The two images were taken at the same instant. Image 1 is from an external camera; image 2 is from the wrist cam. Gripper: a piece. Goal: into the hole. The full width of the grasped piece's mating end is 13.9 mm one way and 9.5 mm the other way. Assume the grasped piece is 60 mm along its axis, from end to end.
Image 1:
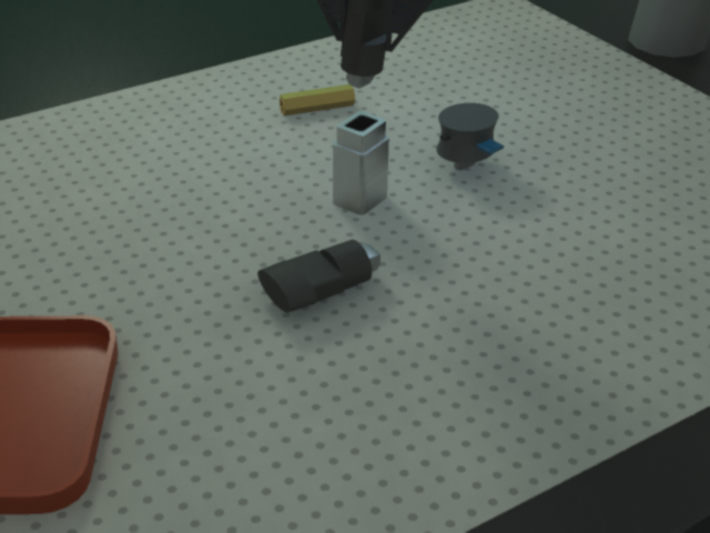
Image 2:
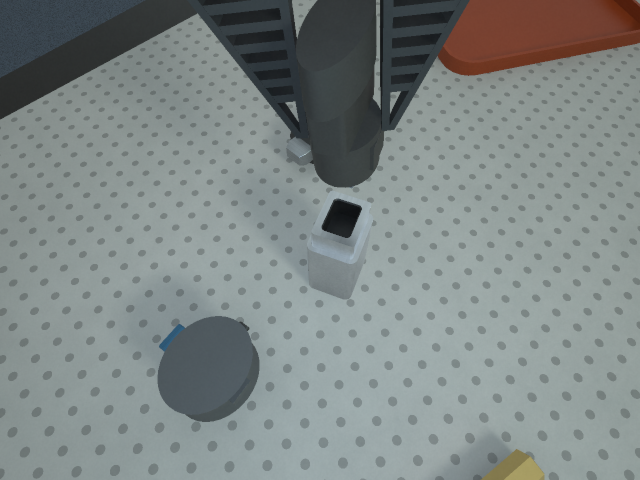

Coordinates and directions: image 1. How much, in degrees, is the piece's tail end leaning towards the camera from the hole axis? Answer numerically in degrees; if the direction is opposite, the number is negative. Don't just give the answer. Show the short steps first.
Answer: If it were straight, the piece would be seen about 63° from end-on
It's seen about 65° from end-on
Its tail end leans 65 - 63 = 2° farther from the camera, so its lower end points closer to the camera
Answer: -2

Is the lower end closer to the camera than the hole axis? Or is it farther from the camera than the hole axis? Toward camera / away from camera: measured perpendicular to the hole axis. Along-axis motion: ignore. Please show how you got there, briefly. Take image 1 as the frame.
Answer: Image 1: lower end at (359, 83), hole at (361, 123)
Image 2: lower end at (347, 174), hole at (341, 217)
Let g be the gap along the axis, d the offset away from image 1's camera, and s the offset to the right in image 1
s ≈ -1.4 mm
In image 1 it looks 20.7 mm out along the axis: 0.88 g + 0.48 d = 20.7
In image 2 it looks 15.5 mm out along the axis: 0.55 g - 0.79 d - 0.28 s = 15.5
Solving: g = 24.6 mm, d = -2.0 mm
Answer: closer

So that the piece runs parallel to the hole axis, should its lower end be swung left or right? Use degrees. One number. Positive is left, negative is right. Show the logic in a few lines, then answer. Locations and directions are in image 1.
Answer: Lower end at (359, 83)
30 mm back along its center line: (366, 30)
If it were straight, that would be at (360, 31)
The difference has a component of 6.7 px right
At about 1.94 px/mm, that's 6.7 / 1.94 = 3.5 mm
Its tail end leans asin(3.5 / 30) = 7° that way, so its lower end points left
Answer: -7

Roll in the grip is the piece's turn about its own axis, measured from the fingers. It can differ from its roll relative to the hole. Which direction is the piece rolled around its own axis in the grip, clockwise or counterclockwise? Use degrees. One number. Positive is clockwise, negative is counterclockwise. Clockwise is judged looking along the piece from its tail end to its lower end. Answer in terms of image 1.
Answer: 22
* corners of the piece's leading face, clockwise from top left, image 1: (348, 84), (359, 78), (370, 83), (359, 88)
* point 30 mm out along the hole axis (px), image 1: (362, 73)
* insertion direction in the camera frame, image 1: [-0.01, 0.81, 0.59]
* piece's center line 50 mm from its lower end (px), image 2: (339, 56)
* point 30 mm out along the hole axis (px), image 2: (346, 169)
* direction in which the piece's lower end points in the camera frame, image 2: [0.10, 0.45, 0.89]
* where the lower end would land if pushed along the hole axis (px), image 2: (344, 213)
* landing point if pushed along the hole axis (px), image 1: (358, 124)
